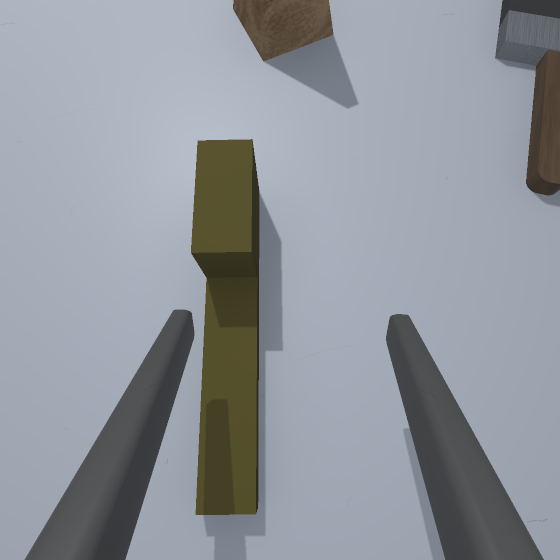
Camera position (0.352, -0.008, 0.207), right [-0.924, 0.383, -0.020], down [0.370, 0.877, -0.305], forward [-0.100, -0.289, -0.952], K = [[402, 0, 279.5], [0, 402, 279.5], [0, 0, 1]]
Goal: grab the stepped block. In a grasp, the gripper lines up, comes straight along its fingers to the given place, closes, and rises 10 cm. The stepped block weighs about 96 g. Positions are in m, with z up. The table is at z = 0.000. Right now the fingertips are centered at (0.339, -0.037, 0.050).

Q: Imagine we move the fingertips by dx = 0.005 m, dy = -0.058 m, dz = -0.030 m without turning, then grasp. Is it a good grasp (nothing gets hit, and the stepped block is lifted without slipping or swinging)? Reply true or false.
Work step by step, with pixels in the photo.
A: Open fingertips: (160, 236) and (311, 238)
Their height above the table: 0.020 m
Way in: clear.
The fingers overlap it by 0.032 m from their tips.
Width at the pads: 0.025 m
Once gripped, the pads press on it head-on.
Weight: about 96 g
Center of mass: (230, 274)
The pads can hold that.
Answer: true
